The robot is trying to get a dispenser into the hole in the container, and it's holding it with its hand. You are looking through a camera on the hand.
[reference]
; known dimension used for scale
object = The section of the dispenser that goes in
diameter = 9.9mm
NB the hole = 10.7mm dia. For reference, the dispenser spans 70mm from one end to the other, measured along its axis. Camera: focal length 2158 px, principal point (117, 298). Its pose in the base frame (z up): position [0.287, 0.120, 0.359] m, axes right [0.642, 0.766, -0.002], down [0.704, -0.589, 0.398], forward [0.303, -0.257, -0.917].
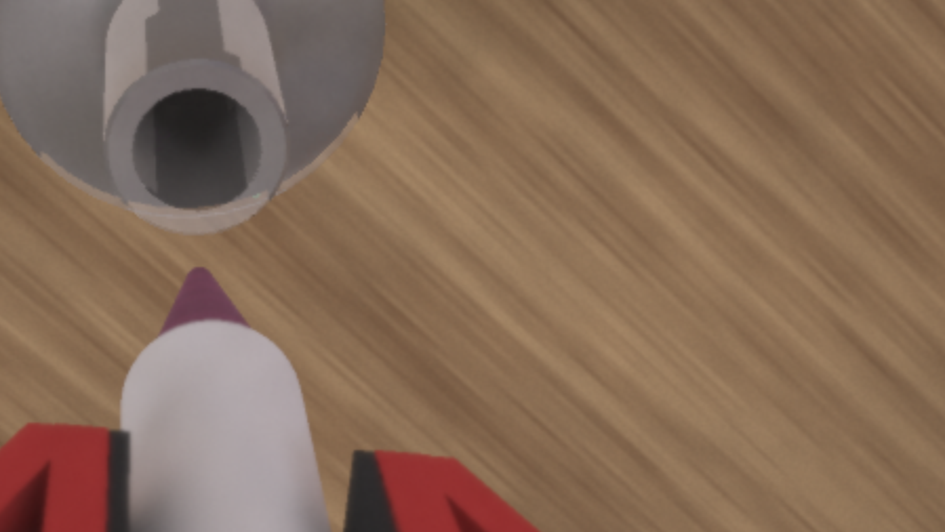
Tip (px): (199, 279)
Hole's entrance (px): (196, 150)
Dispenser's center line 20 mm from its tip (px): (207, 363)
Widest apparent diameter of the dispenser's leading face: 26 px
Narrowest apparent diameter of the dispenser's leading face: 24 px
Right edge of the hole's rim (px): (261, 144)
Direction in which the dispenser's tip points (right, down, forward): [0.01, -0.29, 0.96]
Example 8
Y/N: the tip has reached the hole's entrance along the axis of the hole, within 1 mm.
No
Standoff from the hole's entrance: 16.5 mm
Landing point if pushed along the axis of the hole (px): (193, 201)
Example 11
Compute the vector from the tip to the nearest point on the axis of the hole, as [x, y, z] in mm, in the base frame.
[-3.3, 3.1, 0.0]
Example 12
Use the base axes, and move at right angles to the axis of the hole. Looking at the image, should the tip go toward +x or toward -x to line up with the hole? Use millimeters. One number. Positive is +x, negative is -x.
-3.3
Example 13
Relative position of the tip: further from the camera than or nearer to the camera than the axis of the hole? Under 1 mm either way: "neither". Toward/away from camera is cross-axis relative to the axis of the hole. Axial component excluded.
Further
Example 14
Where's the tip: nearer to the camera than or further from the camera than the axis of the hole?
Further
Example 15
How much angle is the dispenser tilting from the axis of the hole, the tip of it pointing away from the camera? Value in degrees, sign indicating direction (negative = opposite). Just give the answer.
+6
